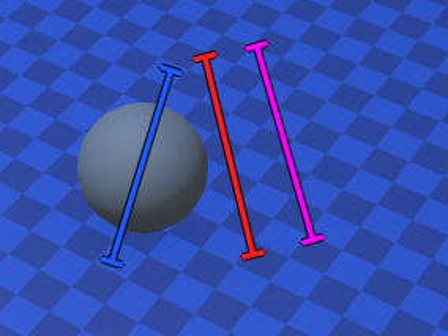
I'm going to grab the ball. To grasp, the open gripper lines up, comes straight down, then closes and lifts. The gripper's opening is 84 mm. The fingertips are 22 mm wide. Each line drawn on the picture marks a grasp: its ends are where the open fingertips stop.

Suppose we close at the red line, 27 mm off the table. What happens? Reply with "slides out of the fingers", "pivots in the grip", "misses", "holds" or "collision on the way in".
slides out of the fingers
